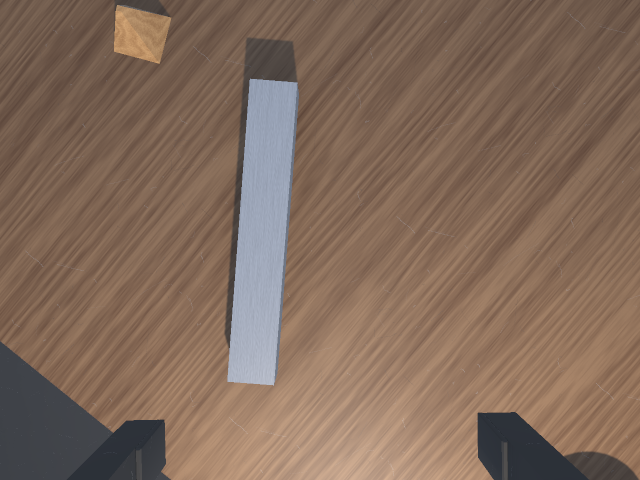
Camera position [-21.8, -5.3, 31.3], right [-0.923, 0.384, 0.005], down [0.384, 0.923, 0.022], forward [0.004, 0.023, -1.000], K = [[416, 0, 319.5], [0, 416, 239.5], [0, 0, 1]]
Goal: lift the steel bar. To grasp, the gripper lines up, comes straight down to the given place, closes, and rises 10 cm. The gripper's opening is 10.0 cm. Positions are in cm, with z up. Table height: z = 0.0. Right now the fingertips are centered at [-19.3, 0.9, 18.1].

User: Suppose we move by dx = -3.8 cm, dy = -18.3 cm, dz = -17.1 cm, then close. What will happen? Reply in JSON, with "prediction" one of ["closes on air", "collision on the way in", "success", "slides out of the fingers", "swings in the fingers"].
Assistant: {"prediction": "closes on air"}

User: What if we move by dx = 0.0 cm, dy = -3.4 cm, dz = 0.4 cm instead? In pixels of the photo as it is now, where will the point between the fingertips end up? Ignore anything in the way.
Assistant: [279, 342]

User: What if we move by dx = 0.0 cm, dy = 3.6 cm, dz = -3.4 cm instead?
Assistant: [354, 476]

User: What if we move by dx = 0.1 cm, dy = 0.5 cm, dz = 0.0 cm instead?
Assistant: [323, 452]
